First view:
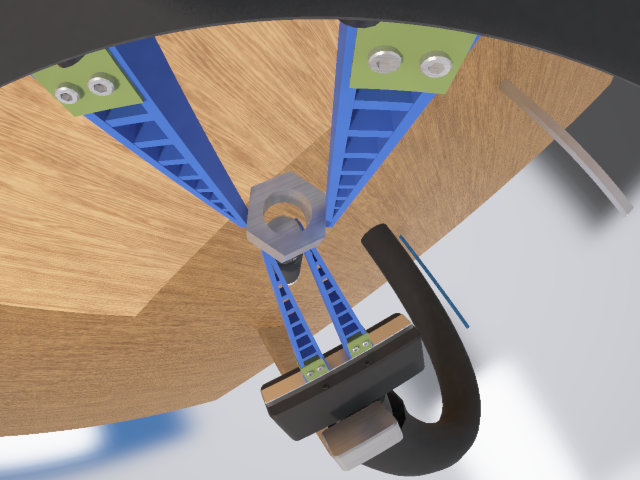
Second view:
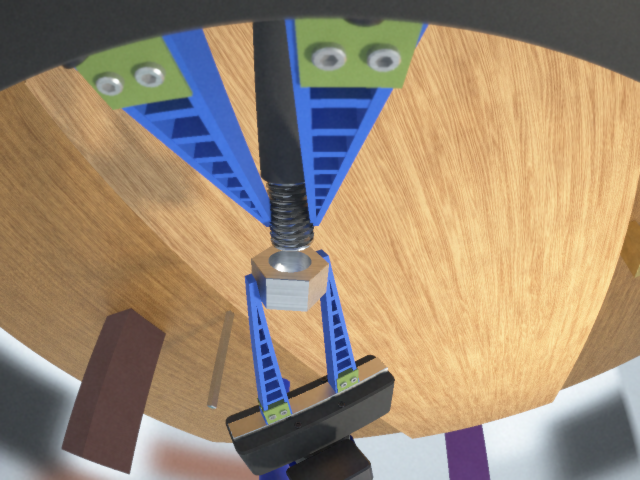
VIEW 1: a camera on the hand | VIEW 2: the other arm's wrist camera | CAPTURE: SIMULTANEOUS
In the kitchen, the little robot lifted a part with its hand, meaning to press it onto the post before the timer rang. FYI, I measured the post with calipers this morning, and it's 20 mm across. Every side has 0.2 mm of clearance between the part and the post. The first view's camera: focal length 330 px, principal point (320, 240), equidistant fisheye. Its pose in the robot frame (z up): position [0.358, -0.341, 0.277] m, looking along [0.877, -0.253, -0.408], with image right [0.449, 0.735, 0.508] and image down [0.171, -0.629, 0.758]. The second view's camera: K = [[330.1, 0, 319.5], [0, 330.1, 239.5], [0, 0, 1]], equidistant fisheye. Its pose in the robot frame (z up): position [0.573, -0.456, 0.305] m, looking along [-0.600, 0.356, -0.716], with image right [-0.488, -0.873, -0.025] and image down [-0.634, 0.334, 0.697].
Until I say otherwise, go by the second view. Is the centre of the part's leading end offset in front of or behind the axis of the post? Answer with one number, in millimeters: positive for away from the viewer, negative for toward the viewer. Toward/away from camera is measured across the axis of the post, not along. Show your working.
The second view: leading end at (289, 260), post at (292, 241)
The first view: leading end at (284, 223), post at (282, 234)
Let g be the gap along the axis, d the offset away from the second view's camera, and s the offset to the right in the second view
s ≈ -1.8 mm
In the second view it looks 9.1 mm out along the axis: 0.87 g - 0.49 d = 9.1
In the first view it looks 4.8 mm out along the axis: 0.26 g + 0.93 d - 0.26 s = 4.8
Solving: g = 11.3 mm, d = 1.5 mm
Final answer: +1.5

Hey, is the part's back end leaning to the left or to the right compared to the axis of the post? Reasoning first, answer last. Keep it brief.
Leading end at (289, 260)
10 mm back along its center line: (289, 278)
If it were straight, that would be at (291, 277)
The difference has a component of 1.9 px to the left
At about 2.06 px/mm, that's 1.9 / 2.06 = 0.9 mm
Its back end leans asin(0.9 / 10) = 5° that way, so its leading end points to the right
Final answer: Left

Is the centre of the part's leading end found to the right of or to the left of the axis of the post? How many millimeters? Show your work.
Leading end at (289, 260), post at (292, 241)
Gap along the axis ≈ 11.3 mm
Pushed straight on, it lands at (288, 239)
Its miss has a component of 4.0 px to the left
Scale that way ≈ 2.22 px/mm
Offset = 4.0 / 2.22 = 1.8 mm
Final answer: 1.8 mm left

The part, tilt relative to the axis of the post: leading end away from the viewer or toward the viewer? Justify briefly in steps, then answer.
Leading end at (289, 260)
10 mm back along its center line: (289, 278)
If it were straight, that would be at (291, 277)
The difference has a component of 0.4 px toward the viewer
At about 1.2 px/mm, that's 0.4 / 1.2 = 0.3 mm
Its back end leans asin(0.3 / 10) = 2° that way, so its leading end points away from the viewer
Final answer: Away

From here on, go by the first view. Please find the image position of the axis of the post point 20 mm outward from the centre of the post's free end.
(281, 222)

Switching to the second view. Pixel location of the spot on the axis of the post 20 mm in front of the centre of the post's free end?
(294, 277)

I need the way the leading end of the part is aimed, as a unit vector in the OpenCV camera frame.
[0.08, -0.89, -0.45]

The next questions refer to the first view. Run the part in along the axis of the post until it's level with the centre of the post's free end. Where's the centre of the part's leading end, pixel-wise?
(284, 229)

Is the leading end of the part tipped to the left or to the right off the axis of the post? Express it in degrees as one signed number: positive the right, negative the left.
-6

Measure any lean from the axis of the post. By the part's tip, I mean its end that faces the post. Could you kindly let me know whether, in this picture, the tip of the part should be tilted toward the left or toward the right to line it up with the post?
The tip should be tilted toward the right.
